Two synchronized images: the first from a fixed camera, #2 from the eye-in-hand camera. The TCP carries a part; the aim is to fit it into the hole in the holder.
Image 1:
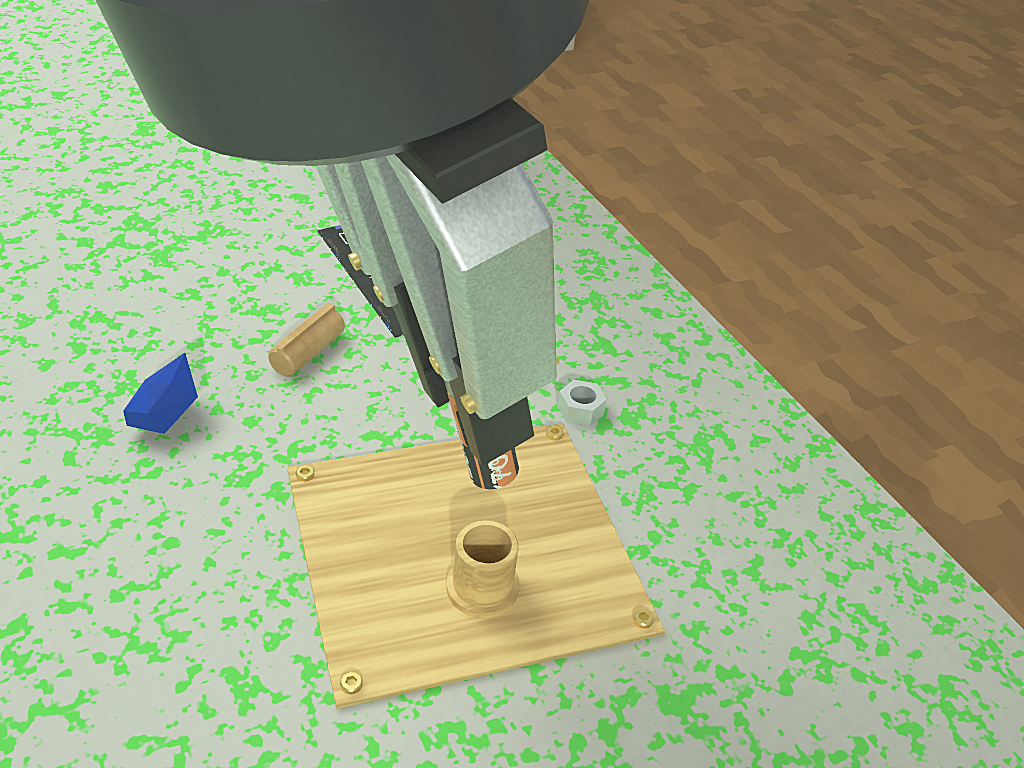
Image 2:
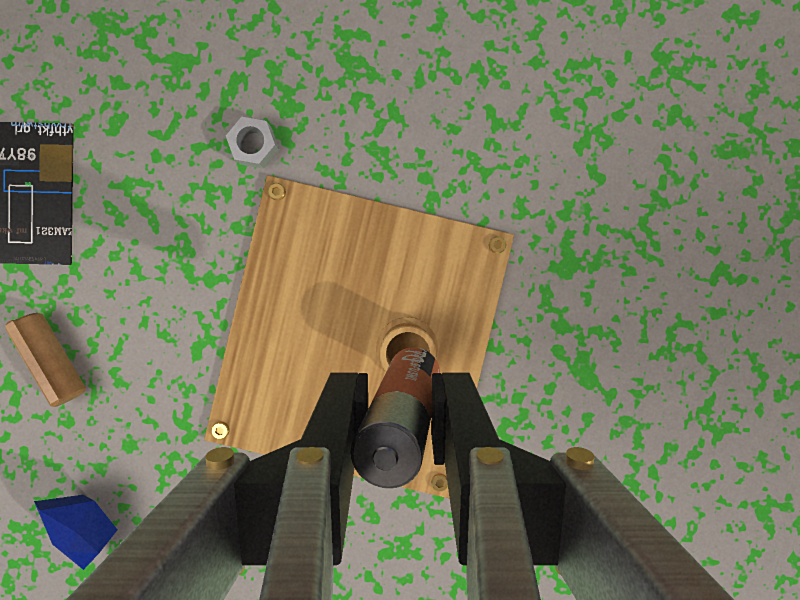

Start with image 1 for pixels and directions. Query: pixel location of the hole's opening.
(487, 543)

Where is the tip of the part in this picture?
(494, 471)

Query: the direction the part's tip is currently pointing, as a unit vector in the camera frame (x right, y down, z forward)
[0.16, 0.75, 0.64]

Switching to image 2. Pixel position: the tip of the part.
(414, 371)

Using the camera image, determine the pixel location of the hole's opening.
(408, 354)

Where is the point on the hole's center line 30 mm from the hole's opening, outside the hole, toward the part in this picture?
(410, 365)

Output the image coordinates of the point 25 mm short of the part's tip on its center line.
(402, 405)

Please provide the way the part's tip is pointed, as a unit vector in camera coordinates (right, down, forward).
[0.14, -0.21, 0.97]

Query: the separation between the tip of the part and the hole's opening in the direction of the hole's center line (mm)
33.8

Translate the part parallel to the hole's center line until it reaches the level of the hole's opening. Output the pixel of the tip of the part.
(411, 357)

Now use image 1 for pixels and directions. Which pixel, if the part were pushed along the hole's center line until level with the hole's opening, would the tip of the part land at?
(486, 547)

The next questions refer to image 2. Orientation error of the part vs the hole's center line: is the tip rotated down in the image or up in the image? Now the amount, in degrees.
11 degrees up

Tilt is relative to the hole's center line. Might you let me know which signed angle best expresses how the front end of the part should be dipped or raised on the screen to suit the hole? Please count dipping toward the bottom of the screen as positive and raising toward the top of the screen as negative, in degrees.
+11°

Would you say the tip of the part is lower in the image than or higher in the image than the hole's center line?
Lower

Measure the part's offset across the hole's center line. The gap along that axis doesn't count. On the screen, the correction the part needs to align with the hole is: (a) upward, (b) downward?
(a) upward

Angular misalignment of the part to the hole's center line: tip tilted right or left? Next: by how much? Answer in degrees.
8 degrees right

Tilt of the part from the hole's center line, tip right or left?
Right
